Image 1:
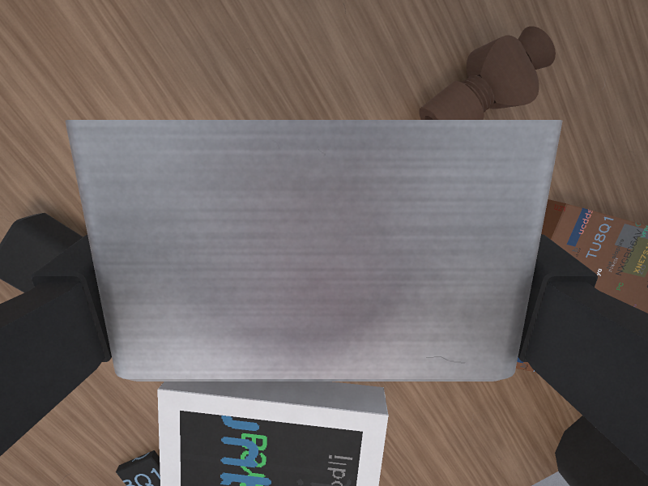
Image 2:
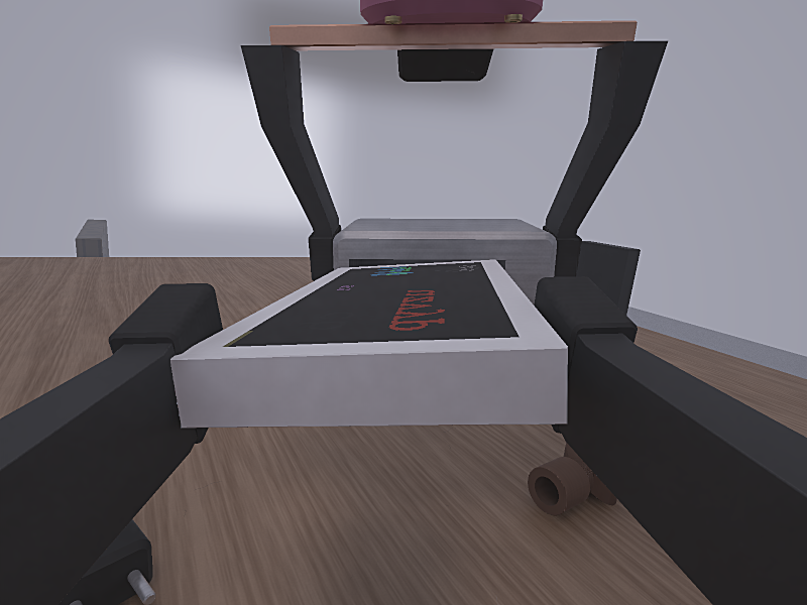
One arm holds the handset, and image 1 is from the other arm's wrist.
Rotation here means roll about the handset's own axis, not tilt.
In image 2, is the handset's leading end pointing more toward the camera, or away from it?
Away
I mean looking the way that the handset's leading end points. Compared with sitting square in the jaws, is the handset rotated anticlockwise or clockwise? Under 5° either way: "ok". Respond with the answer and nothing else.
ok
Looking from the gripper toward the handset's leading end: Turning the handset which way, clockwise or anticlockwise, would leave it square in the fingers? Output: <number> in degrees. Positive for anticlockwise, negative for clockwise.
-3
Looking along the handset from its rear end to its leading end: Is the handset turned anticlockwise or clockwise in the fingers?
Anticlockwise
